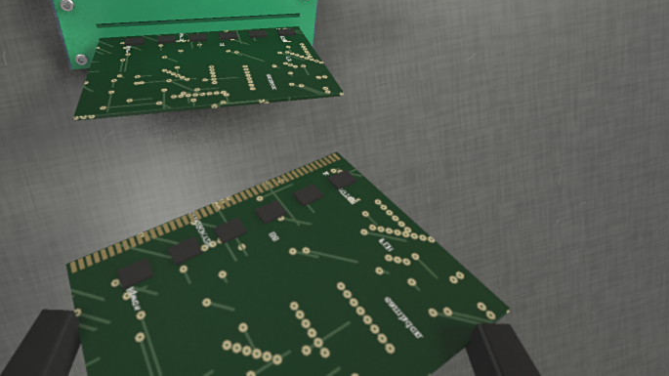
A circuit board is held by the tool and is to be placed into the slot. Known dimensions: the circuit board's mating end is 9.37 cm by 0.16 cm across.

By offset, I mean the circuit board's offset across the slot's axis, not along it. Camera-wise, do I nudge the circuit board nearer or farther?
nearer
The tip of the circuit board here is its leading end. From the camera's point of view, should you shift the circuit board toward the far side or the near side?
The near side
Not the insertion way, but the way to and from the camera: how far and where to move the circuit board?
25.8 mm closer to the camera
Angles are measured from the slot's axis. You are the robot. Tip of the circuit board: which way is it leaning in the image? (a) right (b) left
b
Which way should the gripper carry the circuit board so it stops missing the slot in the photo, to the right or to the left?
It should carry it to the right.
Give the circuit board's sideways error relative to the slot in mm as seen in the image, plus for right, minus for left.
-4.1 mm
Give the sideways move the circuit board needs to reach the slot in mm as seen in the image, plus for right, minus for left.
+4.1 mm
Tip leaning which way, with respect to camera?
Toward the camera.
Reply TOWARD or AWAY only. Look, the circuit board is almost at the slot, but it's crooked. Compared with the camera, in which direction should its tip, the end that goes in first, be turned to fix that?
AWAY
